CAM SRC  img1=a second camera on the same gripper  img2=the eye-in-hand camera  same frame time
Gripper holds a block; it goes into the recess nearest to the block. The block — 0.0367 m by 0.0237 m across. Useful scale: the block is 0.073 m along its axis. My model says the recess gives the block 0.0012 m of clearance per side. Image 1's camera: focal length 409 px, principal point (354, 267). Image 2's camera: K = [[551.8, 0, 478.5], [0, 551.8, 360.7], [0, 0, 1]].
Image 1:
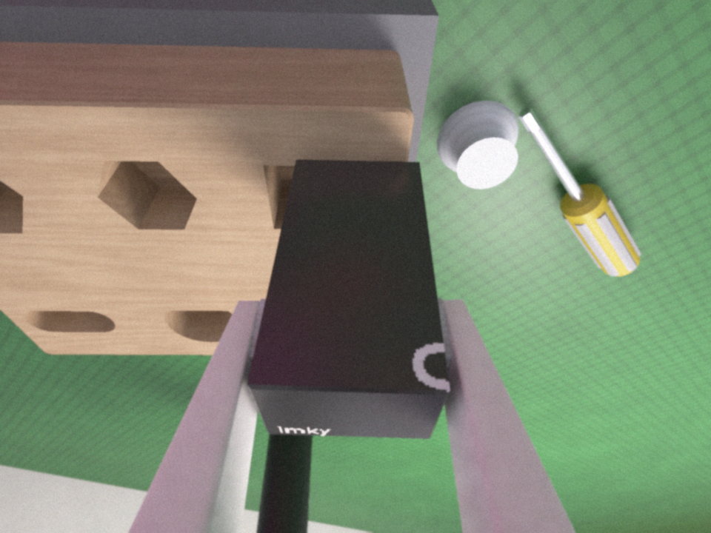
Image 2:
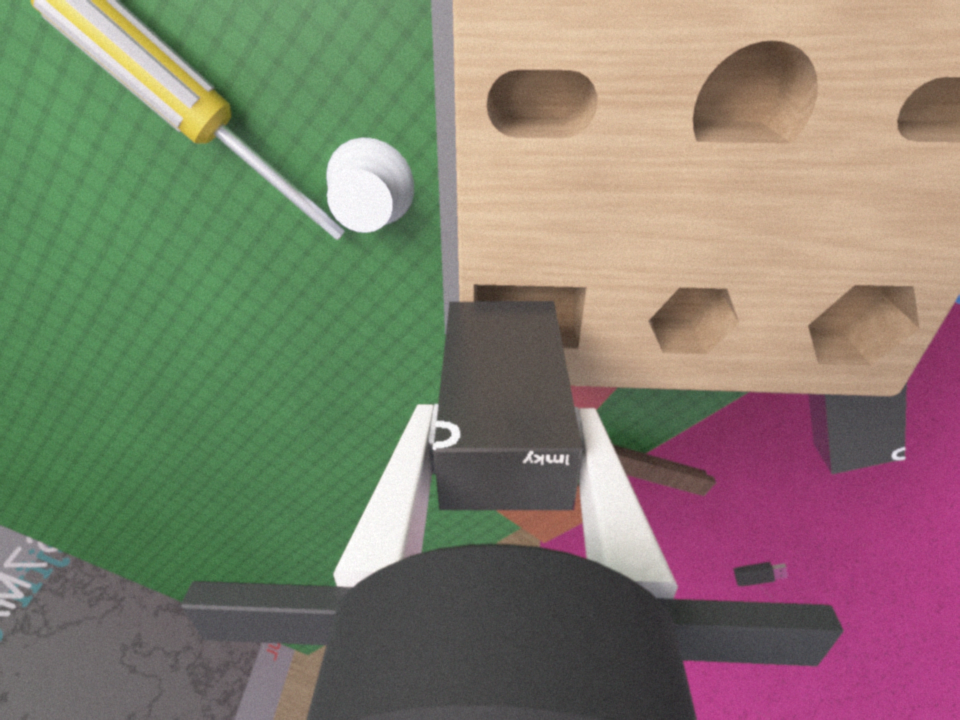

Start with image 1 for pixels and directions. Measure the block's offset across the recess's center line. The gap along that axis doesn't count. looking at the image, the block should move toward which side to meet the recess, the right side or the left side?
the left side
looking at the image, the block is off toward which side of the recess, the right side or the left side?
the right side
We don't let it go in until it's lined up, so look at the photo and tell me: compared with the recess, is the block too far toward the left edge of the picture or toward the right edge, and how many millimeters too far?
Toward the right edge, 9 mm
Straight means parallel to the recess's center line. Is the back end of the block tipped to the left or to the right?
left
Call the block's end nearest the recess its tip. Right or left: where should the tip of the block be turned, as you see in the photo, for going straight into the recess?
left
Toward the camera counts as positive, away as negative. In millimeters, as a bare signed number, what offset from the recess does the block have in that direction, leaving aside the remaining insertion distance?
5
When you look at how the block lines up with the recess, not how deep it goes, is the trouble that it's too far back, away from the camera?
No
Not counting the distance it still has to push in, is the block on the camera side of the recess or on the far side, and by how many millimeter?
On the camera side, 5 mm.
